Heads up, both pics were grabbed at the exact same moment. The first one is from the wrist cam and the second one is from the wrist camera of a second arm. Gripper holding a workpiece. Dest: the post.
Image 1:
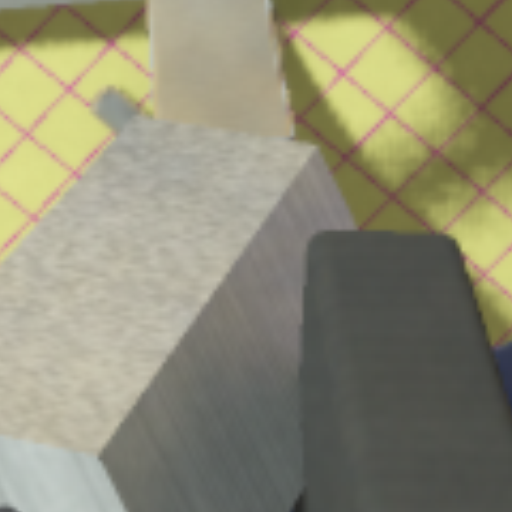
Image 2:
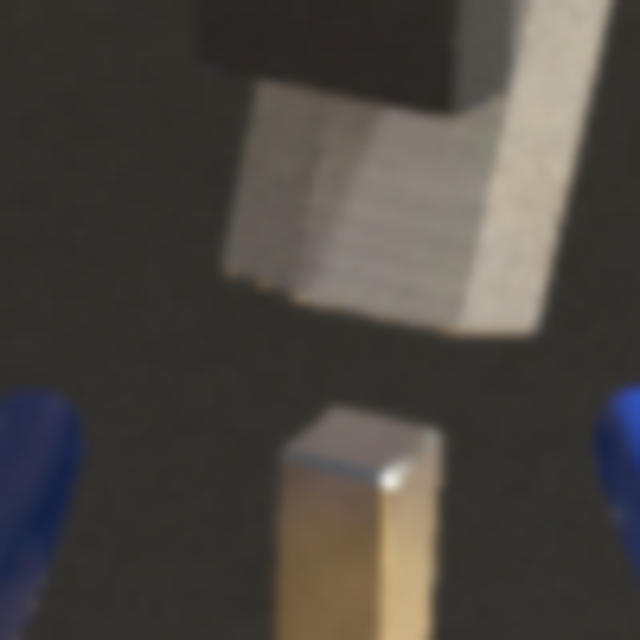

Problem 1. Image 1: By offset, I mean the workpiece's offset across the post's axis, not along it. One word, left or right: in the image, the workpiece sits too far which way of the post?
left
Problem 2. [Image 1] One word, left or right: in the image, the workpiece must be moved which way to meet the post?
right
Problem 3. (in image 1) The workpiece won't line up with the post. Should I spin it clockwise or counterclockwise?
Spin it 22° clockwise.
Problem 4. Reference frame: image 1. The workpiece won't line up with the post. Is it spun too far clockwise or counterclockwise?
It's spun 22° too far counterclockwise.
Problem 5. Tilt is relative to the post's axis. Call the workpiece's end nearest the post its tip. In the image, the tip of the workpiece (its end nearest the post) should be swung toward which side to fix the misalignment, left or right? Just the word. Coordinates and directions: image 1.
left
